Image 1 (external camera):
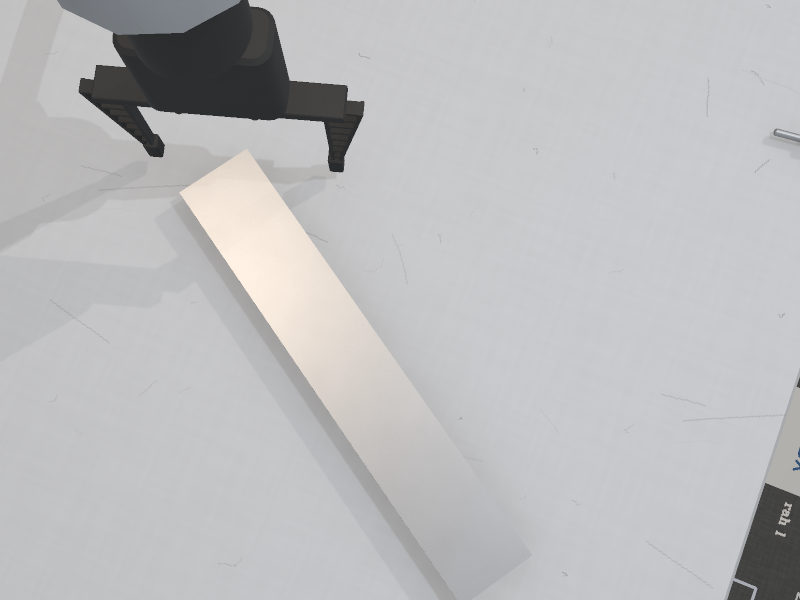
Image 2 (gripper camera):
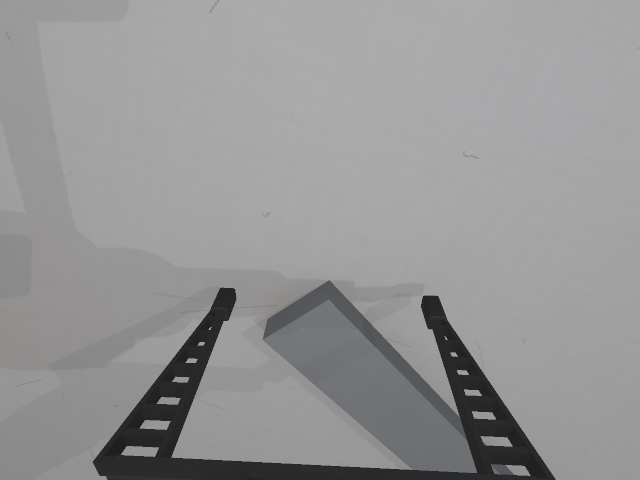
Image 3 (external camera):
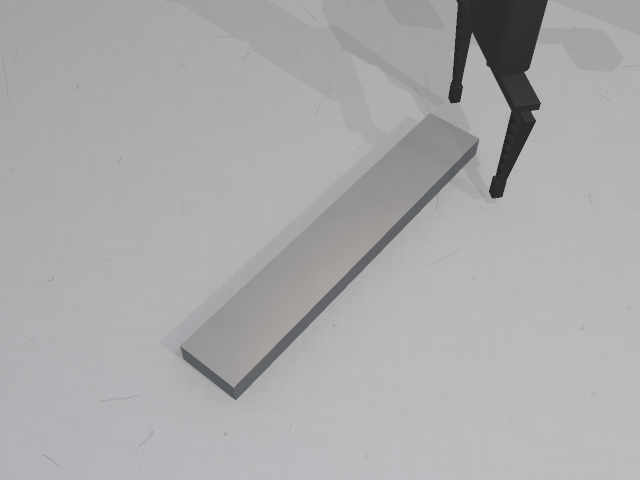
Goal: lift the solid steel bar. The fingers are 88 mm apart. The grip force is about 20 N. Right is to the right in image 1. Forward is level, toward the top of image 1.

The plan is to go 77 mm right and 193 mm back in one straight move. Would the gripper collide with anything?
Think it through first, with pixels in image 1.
Path of the gripper's tip: (247, 157) to (393, 532)
Height above the table: 10 mm to 10 mm
After 27 mm, a finger hits the solid steel bar at (181, 195).
Answer: Yes
